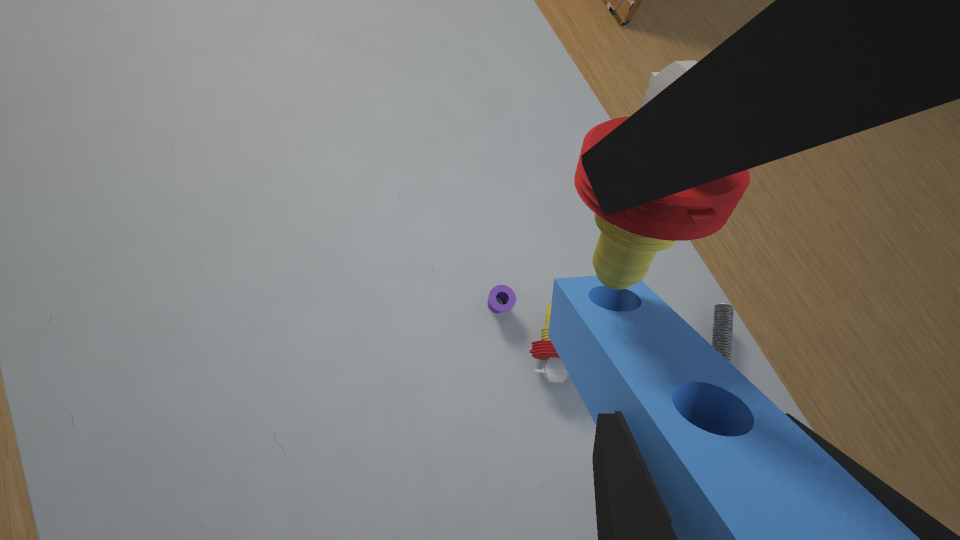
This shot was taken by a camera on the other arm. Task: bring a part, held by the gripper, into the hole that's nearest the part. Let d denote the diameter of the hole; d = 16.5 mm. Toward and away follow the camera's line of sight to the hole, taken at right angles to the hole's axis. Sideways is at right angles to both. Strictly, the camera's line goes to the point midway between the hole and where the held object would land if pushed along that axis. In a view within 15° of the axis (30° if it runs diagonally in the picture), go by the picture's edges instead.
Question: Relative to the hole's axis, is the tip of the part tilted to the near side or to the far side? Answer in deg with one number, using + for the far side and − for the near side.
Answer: +18

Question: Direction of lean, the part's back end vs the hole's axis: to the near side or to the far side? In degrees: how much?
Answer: Near side, 18°

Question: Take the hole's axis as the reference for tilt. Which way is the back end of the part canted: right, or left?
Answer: It's canted right.

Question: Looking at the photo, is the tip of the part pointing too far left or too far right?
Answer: It's pointing too far left.

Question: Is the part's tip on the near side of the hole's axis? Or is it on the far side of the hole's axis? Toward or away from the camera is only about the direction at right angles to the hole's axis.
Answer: Near side

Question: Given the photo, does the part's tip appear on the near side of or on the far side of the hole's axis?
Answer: Near side

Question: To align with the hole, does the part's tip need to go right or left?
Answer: Right

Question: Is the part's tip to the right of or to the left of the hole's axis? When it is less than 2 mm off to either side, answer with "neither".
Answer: neither
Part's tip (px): [614, 276]
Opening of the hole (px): [614, 297]
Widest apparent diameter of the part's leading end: 36 px
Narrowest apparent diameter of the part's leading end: 24 px
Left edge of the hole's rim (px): [588, 293]
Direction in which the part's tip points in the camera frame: [-0.04, 0.70, 0.72]
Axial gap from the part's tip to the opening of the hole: 8.2 mm
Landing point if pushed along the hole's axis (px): [610, 299]
